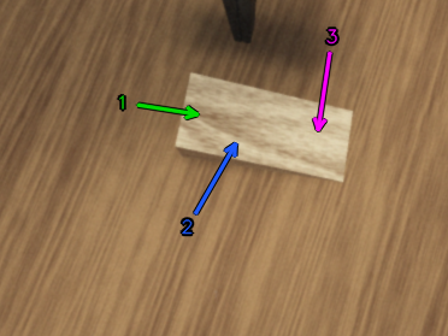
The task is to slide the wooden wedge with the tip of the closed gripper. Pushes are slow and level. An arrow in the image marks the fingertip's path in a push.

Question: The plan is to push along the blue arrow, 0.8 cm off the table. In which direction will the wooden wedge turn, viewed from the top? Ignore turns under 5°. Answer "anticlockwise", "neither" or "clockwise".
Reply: neither
